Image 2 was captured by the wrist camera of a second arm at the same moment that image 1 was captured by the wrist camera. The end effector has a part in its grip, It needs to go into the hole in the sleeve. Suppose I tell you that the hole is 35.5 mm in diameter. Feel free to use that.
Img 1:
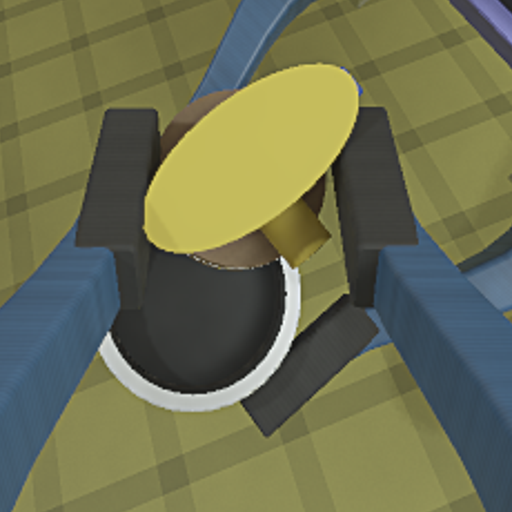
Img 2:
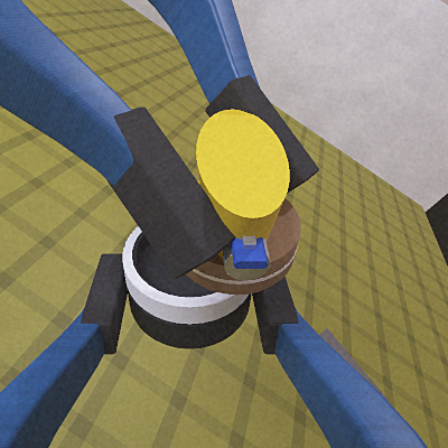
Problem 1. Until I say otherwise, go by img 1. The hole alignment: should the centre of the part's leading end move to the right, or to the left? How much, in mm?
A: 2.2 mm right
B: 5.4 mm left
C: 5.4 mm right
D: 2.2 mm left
B
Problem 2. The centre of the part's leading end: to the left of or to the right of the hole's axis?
Right
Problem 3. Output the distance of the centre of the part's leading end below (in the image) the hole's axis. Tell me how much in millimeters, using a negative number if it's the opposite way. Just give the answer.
-18.9
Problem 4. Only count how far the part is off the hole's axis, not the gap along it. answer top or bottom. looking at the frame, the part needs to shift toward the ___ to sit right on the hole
bottom
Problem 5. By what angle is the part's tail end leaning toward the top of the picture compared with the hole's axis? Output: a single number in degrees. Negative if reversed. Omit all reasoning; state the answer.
0
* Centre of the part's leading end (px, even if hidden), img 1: [233, 184]
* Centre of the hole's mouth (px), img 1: [196, 291]
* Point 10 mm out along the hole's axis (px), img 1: [200, 289]
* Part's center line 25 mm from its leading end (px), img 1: [251, 158]
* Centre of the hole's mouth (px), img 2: [189, 250]
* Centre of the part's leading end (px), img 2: [232, 247]
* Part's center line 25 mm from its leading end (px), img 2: [239, 169]
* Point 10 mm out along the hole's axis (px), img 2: [189, 227]
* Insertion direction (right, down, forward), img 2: [0.00, 0.78, 0.63]
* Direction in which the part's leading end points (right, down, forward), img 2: [0.01, 0.77, 0.63]
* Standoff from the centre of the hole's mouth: 17.7 mm
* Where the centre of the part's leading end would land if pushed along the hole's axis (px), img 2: [227, 290]
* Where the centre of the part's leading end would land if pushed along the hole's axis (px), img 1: [223, 198]
